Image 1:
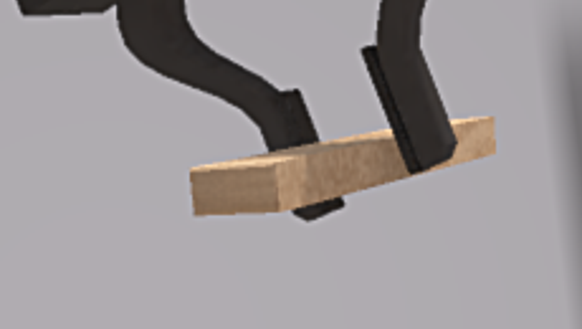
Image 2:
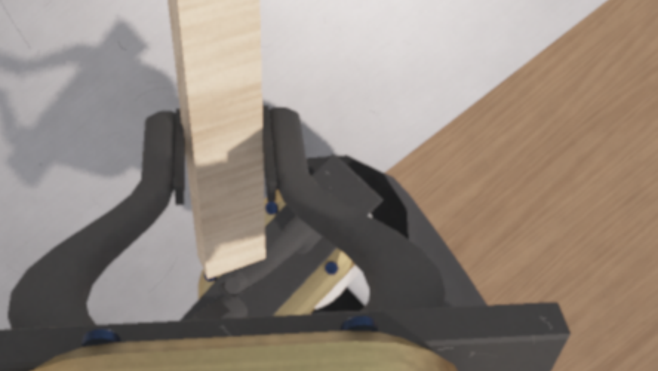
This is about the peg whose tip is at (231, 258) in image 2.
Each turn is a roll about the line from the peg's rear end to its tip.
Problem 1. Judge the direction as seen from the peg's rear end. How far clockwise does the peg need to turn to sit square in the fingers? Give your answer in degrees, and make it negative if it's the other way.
19
